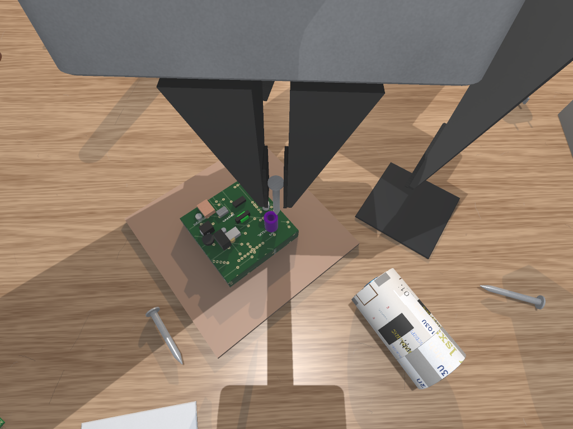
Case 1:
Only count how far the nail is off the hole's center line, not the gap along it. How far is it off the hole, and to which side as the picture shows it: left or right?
3.9 mm to the right
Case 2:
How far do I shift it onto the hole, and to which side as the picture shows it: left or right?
3.9 mm to the left
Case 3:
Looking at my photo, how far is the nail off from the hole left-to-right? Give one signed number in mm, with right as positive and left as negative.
+3.9 mm
